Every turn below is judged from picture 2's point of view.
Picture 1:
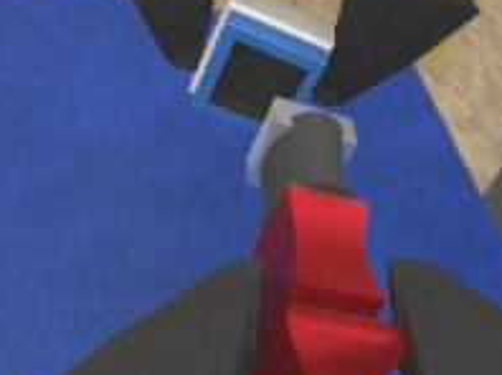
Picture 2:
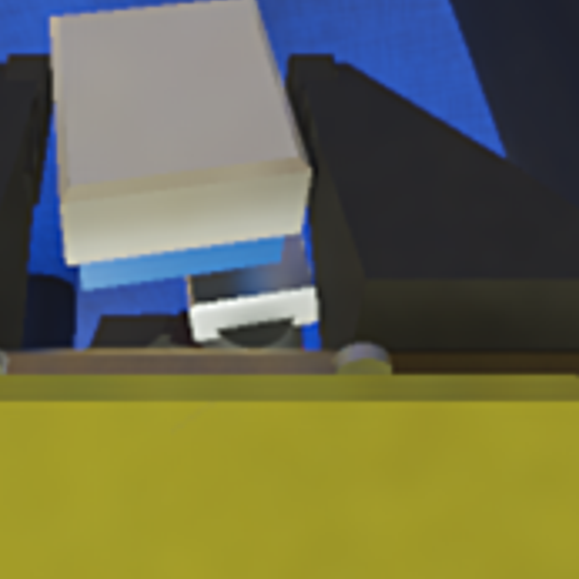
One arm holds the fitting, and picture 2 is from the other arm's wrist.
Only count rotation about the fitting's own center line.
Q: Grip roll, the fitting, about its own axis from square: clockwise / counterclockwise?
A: counterclockwise
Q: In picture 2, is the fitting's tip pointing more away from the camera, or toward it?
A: toward
